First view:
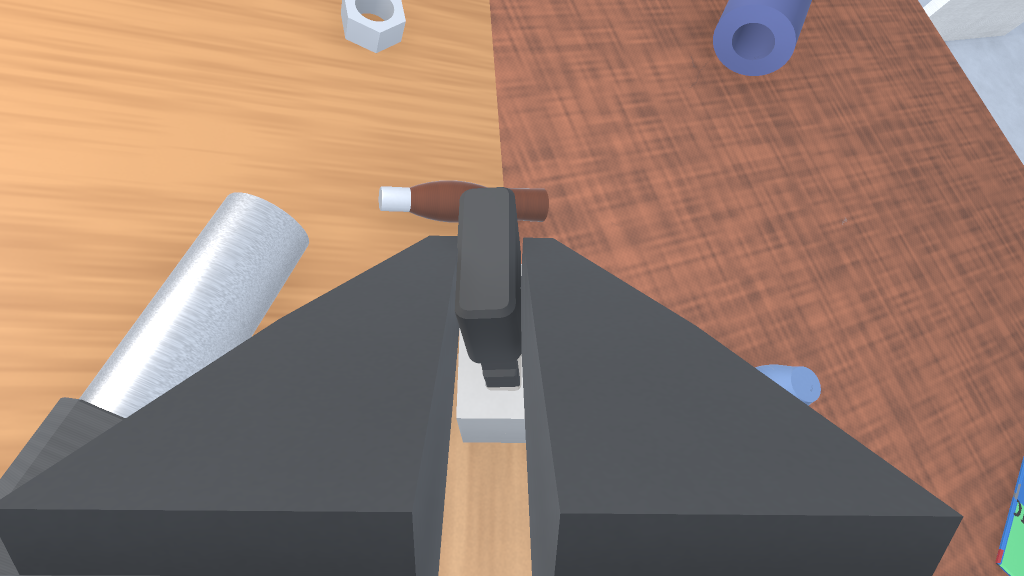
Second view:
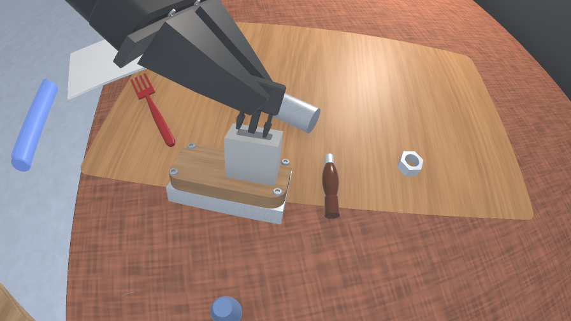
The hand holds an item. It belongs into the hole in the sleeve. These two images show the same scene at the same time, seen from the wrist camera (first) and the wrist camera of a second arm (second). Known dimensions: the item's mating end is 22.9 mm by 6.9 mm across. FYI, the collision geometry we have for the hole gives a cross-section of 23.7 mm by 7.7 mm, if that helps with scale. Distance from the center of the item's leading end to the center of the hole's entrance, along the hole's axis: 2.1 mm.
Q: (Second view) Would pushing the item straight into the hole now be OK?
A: Not yet. Tilt the item's rear end 10.7 deg to the left and 3.8 deg nearer to the camera, pivoting on its tip. Move the item 1.8 mm to the right. Then slide it straight in.
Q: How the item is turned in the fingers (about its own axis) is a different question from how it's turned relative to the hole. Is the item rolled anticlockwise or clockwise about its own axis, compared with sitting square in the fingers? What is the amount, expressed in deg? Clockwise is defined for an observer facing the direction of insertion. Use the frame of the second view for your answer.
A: 0.1 deg anticlockwise
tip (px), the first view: (503, 342)
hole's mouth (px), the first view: (503, 337)
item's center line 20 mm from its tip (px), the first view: (494, 294)
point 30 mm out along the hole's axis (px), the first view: (506, 284)
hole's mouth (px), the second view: (254, 134)
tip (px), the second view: (251, 131)
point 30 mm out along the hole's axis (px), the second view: (256, 93)
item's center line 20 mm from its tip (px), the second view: (258, 104)
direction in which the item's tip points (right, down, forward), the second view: [-0.27, 0.81, 0.52]
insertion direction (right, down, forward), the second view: [-0.09, 0.79, 0.60]
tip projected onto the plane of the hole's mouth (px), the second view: (251, 133)
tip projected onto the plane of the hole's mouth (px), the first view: (503, 345)
